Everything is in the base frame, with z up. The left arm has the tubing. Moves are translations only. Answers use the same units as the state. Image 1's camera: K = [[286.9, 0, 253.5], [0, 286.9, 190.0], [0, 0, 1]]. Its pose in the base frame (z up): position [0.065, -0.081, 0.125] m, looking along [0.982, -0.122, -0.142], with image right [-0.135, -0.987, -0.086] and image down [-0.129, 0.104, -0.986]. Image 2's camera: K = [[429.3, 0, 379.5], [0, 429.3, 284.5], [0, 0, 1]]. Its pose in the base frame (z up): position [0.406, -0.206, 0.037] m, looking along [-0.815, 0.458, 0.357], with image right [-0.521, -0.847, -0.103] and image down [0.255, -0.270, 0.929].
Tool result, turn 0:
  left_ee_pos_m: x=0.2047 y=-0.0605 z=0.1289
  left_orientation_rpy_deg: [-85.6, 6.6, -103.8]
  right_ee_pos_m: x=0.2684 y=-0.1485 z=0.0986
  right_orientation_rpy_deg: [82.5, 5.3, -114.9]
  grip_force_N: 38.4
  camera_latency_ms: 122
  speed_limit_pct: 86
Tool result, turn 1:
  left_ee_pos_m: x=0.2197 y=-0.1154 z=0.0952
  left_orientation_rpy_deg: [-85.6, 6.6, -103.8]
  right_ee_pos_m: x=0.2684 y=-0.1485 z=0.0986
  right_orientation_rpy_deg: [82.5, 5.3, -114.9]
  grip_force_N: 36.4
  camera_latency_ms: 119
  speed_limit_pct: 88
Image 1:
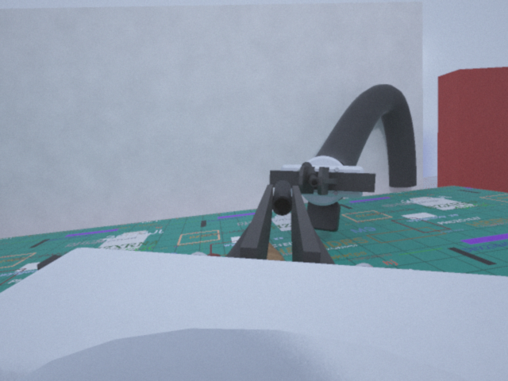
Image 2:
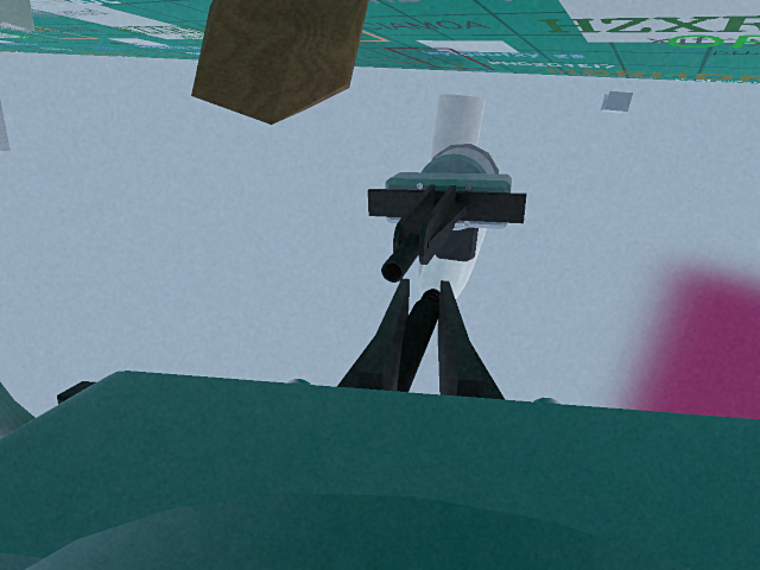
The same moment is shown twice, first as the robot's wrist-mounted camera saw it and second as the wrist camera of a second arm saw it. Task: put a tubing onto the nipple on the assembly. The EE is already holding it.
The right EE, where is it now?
x=0.2684 y=-0.1485 z=0.0986
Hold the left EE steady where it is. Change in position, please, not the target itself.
x=0.0000 y=0.0000 z=0.0000
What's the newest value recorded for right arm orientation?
[82.5, 5.3, -114.9]
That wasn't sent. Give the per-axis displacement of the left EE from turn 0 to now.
x=0.0150 y=-0.0549 z=-0.0337
